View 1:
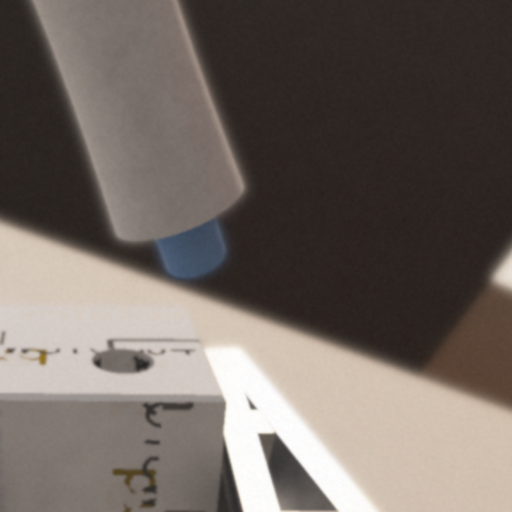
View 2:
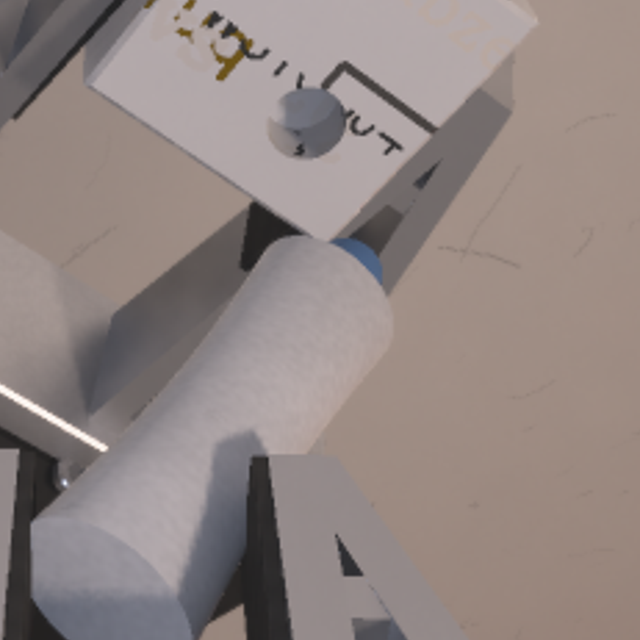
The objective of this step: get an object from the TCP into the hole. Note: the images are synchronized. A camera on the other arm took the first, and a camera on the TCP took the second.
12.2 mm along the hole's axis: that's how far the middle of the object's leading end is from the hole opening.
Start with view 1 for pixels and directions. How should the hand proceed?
Swing the object's back end 21° right and 15° away from the camera, pivoting on its tip. Move the object 7 mm left and 3 mm away from the camera. Then push it straight in.
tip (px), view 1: (196, 261)
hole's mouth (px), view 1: (122, 360)
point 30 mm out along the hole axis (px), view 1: (135, 62)
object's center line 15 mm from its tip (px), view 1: (146, 118)
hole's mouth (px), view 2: (306, 124)
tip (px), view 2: (348, 270)
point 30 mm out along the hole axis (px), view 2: (348, 321)
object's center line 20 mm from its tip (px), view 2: (262, 386)
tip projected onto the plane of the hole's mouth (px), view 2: (332, 195)
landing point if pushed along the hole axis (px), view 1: (187, 376)
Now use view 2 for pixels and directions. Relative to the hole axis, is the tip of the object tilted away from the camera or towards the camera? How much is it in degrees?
12° away
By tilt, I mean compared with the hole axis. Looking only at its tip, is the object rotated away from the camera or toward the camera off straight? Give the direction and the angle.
Away from the camera, 12°
